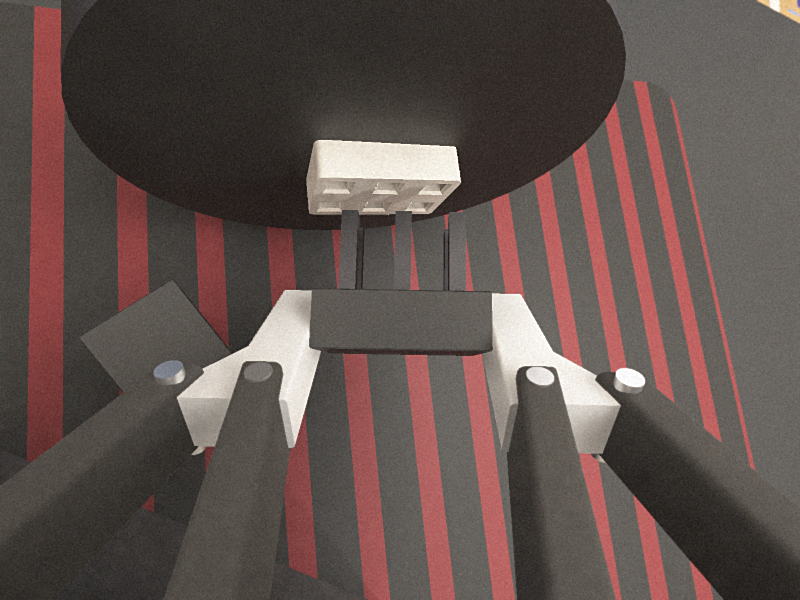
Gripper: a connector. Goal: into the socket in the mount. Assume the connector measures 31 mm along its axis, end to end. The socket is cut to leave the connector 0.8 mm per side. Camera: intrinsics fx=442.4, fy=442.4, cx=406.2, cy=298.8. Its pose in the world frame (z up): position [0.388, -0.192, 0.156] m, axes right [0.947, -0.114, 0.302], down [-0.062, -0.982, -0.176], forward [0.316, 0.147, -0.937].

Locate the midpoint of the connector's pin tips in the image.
(403, 222)
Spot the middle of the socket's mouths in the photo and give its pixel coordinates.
(382, 198)
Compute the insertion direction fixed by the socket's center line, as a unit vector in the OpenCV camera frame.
[-0.11, -0.98, 0.15]
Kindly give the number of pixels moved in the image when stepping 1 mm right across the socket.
4.0
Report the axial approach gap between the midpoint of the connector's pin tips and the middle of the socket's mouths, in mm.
8 mm
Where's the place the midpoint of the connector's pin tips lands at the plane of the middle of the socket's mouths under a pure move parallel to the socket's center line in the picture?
(400, 189)
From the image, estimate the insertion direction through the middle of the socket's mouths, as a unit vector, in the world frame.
[0.00, 1.00, 0.00]
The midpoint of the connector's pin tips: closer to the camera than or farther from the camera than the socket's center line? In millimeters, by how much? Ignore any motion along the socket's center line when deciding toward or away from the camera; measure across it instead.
closer, 4 mm
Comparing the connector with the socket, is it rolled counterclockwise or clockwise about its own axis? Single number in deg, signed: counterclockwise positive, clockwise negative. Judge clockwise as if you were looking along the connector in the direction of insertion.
17.6
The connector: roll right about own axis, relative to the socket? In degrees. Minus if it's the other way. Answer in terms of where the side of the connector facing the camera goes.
-17.6
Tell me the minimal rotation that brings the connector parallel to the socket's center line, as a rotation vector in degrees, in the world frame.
[-1, 0, 7]
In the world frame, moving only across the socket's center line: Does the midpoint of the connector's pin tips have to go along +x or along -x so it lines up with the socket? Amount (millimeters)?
-x, 3 mm
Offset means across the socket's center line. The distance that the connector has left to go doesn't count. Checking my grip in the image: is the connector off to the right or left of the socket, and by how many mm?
Right, 5 mm
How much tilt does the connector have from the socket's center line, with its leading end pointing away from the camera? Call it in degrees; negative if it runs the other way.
1.0
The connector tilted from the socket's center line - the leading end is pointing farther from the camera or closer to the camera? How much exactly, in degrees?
farther, 1.0°
